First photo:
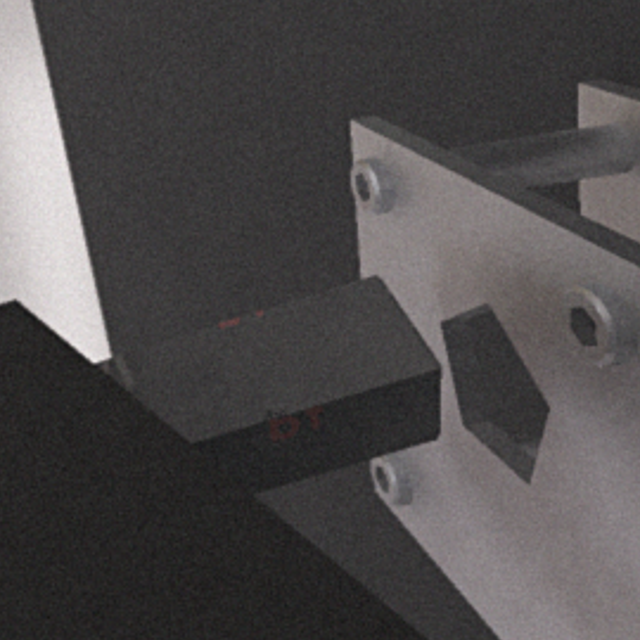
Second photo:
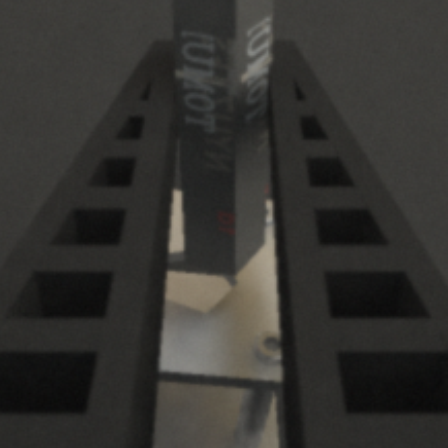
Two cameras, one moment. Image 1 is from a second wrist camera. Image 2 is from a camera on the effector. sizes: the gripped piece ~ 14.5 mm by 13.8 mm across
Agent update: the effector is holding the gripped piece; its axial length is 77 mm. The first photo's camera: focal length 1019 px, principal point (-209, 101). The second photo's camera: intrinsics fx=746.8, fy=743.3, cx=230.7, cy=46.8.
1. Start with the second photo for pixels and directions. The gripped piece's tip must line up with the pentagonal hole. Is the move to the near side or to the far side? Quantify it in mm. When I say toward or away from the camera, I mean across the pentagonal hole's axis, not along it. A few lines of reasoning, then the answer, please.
The second photo: leading end at (221, 245), pentagonal hole at (193, 277)
The first photo: leading end at (398, 350), pentagonal hole at (491, 387)
Let g be the gap along the axis, d the offset away from the second photo's camera, and s the offset to the right in the second photo
s ≈ 3.9 mm
In the second photo it looks 6.0 mm out along the axis: 0.7 g + 0.72 d - 0.01 s = 6.0
In the first photo it looks -4.1 mm across the axis (down is positive): -0.64 d - 0.77 s = -4.1
Solving: g = 6.9 mm, d = 1.7 mm
Answer: 1.7 mm to the near side
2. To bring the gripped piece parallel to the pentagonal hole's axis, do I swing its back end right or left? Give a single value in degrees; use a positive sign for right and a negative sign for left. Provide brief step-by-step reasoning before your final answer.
Leading end at (221, 245)
30 mm back along its center line: (220, 108)
If it were straight, that would be at (249, 104)
The difference has a component of 27.7 px left
At about 6.47 px/mm, that's 27.7 / 6.47 = 4.3 mm
Its back end leans asin(4.3 / 30) = 8° that way, so its leading end points right
Answer: 8
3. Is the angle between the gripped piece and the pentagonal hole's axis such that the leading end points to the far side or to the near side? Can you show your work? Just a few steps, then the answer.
If it were straight, the gripped piece would be seen about 47° from end-on
It's seen about 43° from end-on
Its back end leans 47 - 43 = 4° to the near side, so its leading end points to the far side
Answer: far side
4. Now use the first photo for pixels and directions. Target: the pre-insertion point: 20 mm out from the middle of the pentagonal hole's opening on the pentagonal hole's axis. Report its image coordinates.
(256, 419)
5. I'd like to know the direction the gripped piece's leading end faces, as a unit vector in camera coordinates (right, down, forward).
[0.94, -0.32, -0.07]
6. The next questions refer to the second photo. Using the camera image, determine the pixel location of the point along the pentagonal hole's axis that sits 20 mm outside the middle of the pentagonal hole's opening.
(208, 190)
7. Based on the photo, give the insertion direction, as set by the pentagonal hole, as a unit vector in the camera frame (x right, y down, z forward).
[-0.15, 0.87, 0.48]
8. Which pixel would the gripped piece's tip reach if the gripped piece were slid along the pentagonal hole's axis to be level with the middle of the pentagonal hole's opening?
(215, 274)
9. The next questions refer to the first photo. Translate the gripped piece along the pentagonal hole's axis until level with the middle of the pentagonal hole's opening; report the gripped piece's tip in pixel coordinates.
(481, 338)
